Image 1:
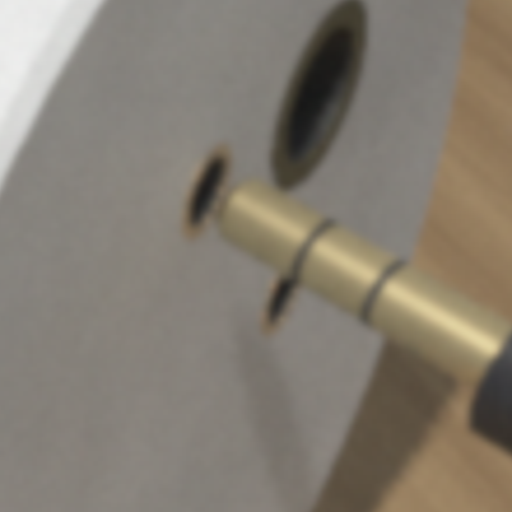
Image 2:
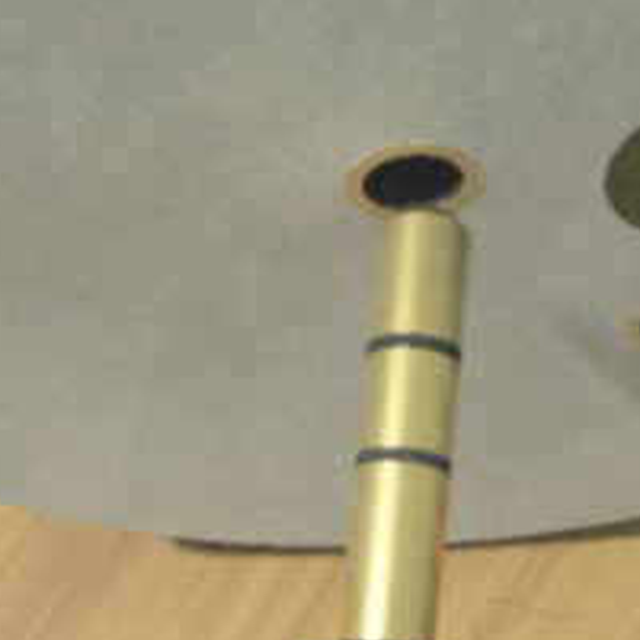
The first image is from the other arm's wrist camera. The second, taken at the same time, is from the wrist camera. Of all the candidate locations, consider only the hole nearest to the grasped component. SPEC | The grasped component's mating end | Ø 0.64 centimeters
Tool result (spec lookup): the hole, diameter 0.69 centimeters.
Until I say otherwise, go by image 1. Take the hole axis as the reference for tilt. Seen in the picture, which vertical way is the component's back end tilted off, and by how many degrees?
Down, 9.3°
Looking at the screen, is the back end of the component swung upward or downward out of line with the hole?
downward
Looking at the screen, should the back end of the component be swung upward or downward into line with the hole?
upward
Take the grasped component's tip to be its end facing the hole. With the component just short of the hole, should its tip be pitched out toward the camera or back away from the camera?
Out toward the camera
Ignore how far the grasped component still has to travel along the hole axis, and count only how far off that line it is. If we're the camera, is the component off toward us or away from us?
away from us
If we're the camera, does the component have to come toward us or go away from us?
toward us
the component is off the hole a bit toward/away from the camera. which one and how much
away, 1 mm
